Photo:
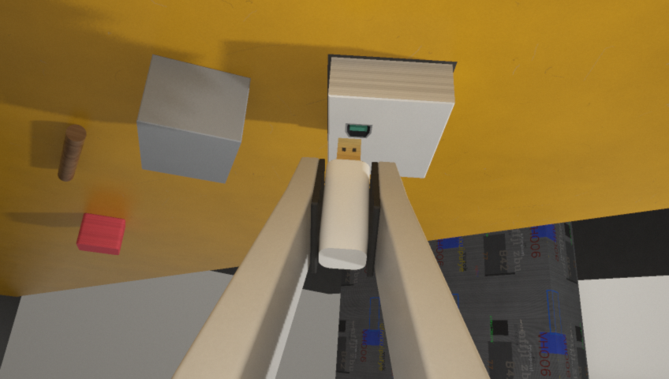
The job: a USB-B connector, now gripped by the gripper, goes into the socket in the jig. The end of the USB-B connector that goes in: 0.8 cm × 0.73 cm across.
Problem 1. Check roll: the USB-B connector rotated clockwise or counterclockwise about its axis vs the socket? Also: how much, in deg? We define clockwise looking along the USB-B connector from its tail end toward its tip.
counterclockwise, 1°

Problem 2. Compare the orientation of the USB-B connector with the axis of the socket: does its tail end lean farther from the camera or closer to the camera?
closer

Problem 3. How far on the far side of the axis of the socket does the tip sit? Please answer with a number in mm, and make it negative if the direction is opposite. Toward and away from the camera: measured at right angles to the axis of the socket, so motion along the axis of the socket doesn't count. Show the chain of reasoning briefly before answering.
Tip at [349, 145], socket at [358, 130]
Gap along the axis ≈ 9.0 mm
Pushed straight in, it lands at [350, 124]
Its miss has a component of 6.4 px closer to the camera
Scale that way ≈ 1.56 px/mm
Offset = 6.4 / 1.56 = 4.1 mm
So: -4.1

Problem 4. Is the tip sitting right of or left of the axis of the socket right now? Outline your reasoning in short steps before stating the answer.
Tip at [349, 145], socket at [358, 130]
Gap along the axis ≈ 9.0 mm
Pushed straight in, it lands at [350, 124]
Its miss has a component of 8.1 px left
Scale that way ≈ 2.74 px/mm
Offset = 8.1 / 2.74 = 3.0 mm
So: left

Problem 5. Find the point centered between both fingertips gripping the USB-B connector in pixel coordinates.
[346, 192]

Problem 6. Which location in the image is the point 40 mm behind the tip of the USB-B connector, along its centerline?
[343, 241]

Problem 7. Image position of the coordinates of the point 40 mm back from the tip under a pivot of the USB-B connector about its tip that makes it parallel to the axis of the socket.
[343, 253]

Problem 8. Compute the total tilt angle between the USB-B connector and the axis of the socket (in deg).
12°
